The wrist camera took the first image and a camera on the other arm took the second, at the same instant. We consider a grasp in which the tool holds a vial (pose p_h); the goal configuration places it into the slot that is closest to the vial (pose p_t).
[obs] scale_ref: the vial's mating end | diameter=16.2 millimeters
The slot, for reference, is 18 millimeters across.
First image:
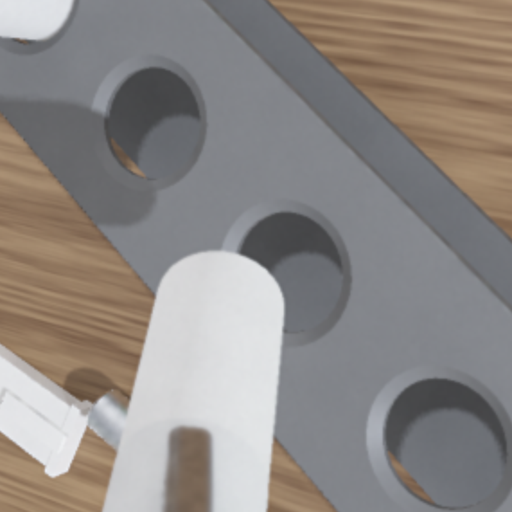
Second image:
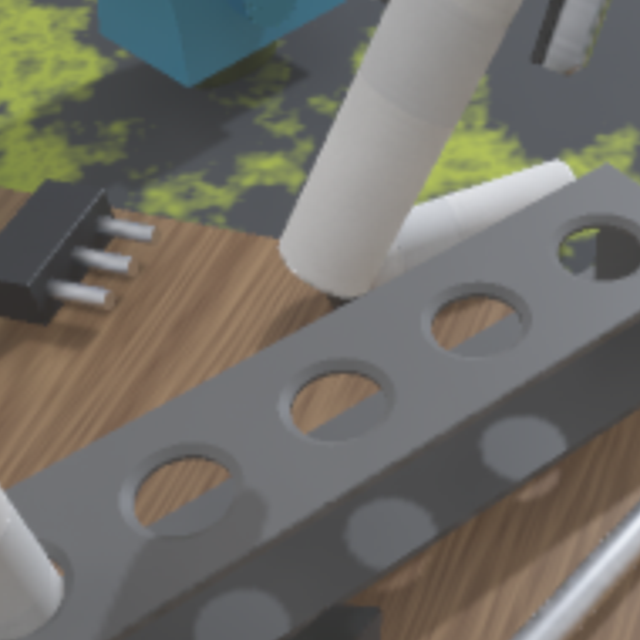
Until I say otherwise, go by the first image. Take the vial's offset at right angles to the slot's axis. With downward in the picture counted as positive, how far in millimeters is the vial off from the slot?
+2 mm

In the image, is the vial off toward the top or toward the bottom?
Bottom

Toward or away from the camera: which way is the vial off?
Toward the camera

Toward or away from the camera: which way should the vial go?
Away from the camera

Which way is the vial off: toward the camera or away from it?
Toward the camera, 4 mm.

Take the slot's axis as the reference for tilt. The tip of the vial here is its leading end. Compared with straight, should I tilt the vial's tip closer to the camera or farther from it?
Closer to the camera.

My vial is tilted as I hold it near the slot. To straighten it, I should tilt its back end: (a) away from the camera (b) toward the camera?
a

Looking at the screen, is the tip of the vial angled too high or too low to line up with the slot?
Too high

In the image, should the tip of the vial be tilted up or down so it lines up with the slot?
down

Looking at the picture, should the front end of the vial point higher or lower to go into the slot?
lower
